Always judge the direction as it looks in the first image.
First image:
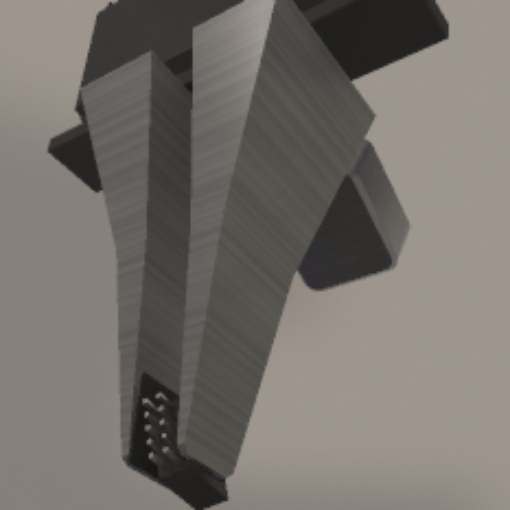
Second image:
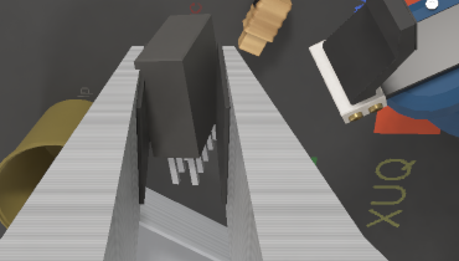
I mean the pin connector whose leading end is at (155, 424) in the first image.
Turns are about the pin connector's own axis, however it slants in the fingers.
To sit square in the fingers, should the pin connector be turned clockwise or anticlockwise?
clockwise

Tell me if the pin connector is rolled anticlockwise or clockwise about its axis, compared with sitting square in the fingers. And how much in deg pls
16° anticlockwise
